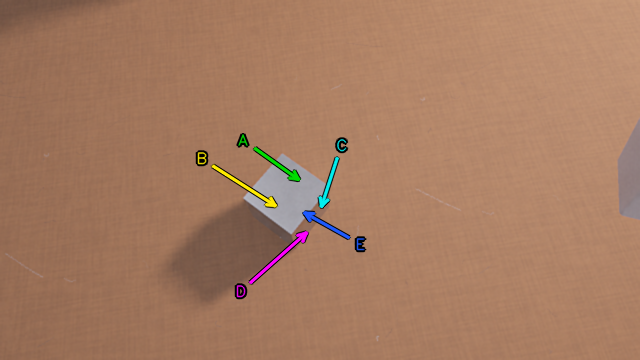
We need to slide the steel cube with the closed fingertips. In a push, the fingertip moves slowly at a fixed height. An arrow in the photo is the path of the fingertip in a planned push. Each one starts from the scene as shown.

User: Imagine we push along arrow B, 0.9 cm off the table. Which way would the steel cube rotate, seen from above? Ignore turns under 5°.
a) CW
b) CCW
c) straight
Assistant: b

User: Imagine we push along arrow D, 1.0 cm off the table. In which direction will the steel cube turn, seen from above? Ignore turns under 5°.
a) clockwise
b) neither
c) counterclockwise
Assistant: c
